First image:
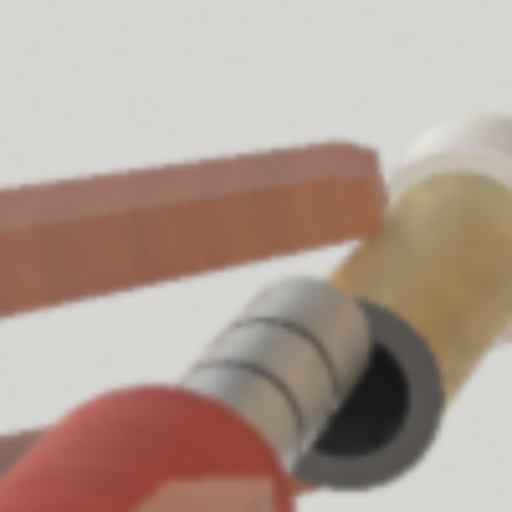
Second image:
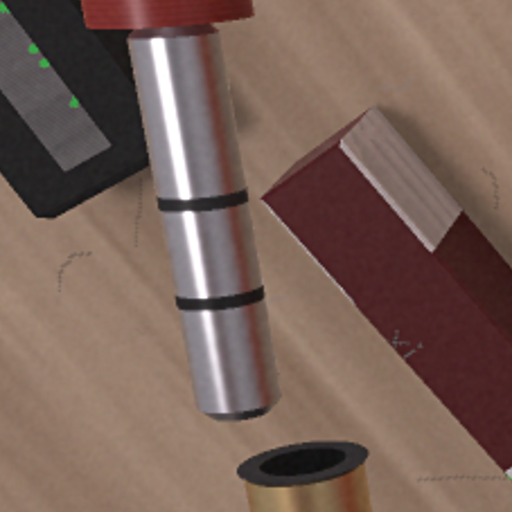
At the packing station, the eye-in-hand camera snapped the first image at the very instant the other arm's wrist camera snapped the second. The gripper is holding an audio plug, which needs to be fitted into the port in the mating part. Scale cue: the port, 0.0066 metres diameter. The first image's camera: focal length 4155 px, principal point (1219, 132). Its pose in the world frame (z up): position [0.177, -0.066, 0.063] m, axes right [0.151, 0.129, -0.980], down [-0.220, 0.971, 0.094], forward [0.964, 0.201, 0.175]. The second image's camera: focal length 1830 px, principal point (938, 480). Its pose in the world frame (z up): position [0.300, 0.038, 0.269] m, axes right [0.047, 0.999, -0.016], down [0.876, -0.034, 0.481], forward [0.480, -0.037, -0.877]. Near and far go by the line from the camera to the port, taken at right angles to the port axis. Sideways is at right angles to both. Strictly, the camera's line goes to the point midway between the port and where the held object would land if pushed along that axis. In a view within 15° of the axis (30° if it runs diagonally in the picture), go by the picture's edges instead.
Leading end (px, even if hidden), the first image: (308, 335)
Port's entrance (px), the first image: (344, 394)
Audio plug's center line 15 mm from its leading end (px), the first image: (239, 419)
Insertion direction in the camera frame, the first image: [0.01, -0.20, 0.98]
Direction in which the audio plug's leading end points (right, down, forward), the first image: [-0.01, -0.20, 0.98]
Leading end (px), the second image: (241, 412)
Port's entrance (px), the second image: (303, 462)
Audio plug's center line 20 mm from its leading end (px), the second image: (195, 158)
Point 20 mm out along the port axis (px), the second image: (259, 213)
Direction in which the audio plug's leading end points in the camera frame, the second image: [0.04, 0.94, 0.33]
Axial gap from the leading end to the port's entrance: 4.3 mm
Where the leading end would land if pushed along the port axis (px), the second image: (250, 464)
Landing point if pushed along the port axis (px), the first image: (327, 313)
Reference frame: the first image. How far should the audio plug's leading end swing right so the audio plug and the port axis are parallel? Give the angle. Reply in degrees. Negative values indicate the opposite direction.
1
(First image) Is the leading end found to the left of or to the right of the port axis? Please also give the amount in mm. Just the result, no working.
0.6 mm left
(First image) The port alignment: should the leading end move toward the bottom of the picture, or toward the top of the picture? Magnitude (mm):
4.1 mm down
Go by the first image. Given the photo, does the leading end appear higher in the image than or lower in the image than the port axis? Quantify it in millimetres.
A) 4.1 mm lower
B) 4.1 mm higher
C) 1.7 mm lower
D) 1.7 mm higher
B
